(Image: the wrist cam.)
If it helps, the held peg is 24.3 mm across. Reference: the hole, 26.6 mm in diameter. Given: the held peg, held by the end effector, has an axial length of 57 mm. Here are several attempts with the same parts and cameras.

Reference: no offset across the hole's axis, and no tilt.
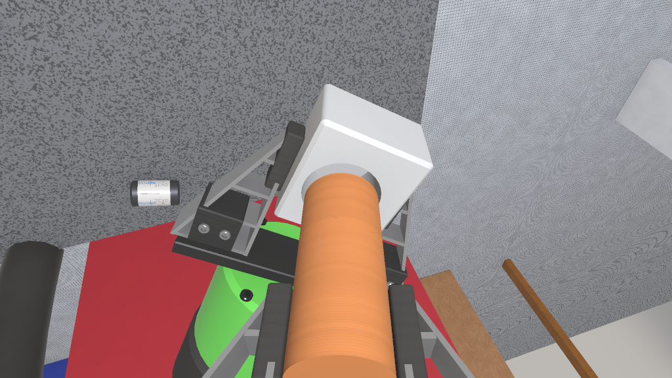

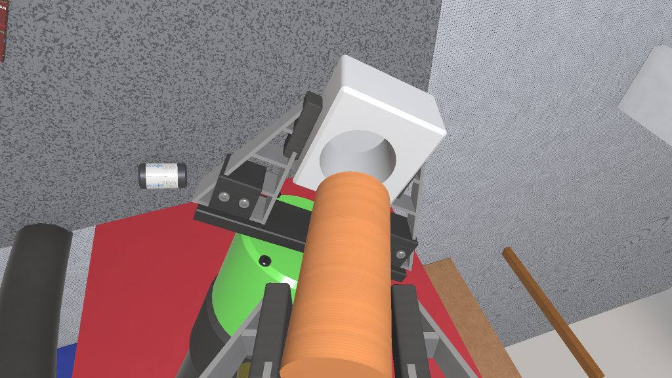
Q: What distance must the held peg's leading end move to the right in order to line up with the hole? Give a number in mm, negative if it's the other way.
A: +2.2

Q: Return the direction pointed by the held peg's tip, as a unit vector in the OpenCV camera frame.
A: [0.10, -0.67, 0.74]
